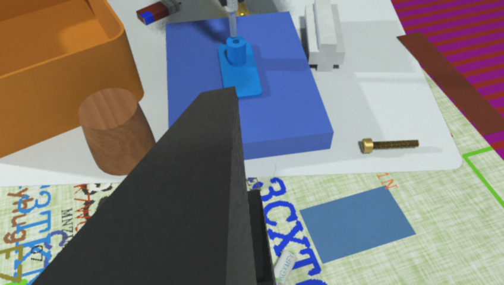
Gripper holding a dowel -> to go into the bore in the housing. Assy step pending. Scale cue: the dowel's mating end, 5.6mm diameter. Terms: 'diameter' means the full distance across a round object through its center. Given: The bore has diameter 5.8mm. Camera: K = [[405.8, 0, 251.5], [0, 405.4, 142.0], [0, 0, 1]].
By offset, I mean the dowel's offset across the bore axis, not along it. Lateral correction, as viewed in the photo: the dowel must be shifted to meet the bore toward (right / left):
Right
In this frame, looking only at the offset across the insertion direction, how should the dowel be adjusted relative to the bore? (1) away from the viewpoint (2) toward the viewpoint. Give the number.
2
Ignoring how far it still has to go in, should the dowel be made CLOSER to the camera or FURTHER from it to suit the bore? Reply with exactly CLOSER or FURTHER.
CLOSER
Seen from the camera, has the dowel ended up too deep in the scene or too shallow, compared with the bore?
Too deep
